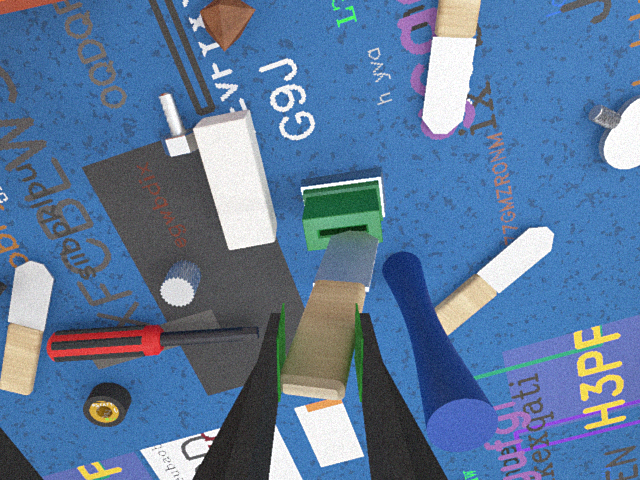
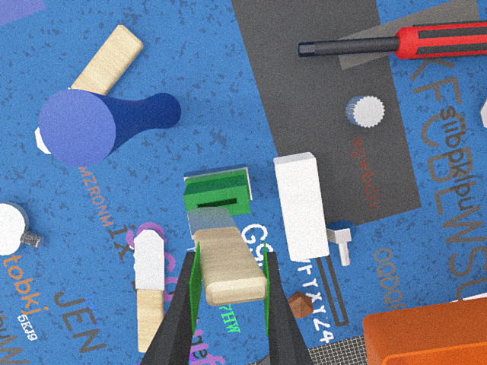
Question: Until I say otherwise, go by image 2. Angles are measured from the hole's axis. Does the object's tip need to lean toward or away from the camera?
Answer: It needs to lean toward the camera.

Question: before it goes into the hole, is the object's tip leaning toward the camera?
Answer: no

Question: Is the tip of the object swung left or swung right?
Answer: It's swung left.

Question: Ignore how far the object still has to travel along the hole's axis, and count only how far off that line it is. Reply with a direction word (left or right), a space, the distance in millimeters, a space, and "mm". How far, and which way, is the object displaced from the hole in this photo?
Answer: left 6.7 mm

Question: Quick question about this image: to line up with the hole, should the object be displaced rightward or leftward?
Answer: It should be displaced rightward.

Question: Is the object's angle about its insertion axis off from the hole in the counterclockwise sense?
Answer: No.

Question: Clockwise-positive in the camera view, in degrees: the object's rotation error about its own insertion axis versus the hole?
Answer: 7°

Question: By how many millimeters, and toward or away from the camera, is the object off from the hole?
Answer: 2.2 mm away from the camera.

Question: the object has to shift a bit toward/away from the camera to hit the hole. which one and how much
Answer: toward, 2.2 mm

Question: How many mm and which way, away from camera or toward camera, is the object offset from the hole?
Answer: 2.2 mm away from the camera.
